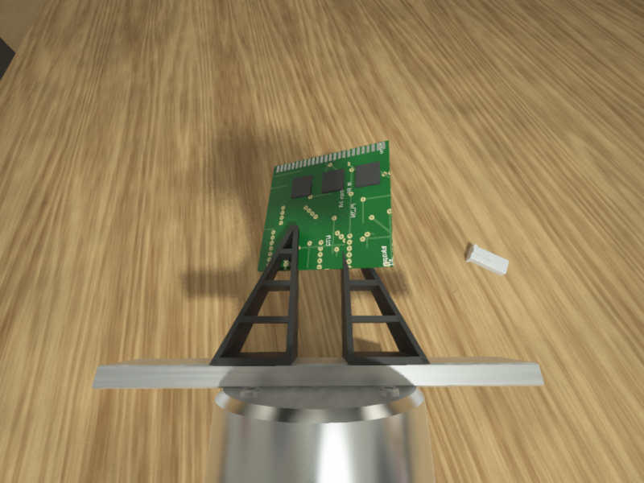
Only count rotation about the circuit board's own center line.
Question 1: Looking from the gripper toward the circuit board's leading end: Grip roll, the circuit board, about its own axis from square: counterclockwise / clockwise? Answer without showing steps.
Counterclockwise
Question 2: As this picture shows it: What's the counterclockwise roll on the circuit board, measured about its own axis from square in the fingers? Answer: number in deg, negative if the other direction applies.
23.2
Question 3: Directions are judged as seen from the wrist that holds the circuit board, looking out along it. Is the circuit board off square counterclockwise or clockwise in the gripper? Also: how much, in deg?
Counterclockwise, 23.2°
